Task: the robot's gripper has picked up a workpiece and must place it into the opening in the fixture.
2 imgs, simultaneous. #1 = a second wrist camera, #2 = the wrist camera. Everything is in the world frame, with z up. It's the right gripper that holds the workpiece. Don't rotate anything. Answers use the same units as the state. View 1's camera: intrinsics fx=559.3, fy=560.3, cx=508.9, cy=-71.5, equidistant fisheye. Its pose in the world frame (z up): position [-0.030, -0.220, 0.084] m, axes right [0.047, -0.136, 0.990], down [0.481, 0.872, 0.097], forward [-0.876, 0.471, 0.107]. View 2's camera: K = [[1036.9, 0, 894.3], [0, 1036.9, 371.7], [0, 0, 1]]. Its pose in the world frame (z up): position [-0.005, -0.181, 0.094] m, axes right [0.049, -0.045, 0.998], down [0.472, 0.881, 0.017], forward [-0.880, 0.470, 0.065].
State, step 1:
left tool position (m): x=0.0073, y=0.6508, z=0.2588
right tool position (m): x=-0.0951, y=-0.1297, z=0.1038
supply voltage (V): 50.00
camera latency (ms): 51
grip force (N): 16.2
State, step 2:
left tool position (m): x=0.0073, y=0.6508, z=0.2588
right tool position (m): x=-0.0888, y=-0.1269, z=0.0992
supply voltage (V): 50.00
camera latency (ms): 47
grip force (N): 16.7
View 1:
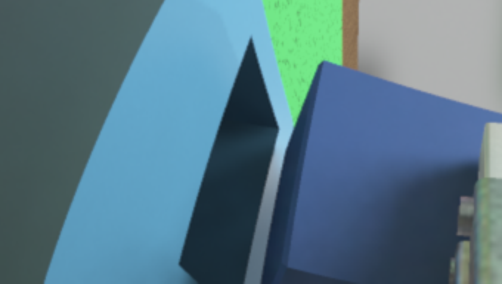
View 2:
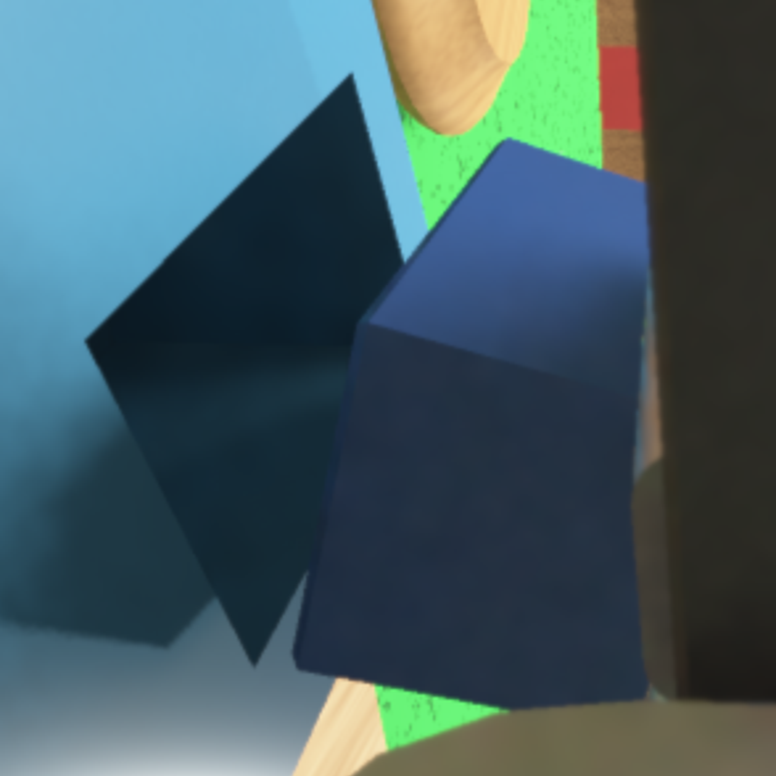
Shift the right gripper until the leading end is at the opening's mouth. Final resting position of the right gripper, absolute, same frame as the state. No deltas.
x=-0.0884, y=-0.1288, z=0.0920
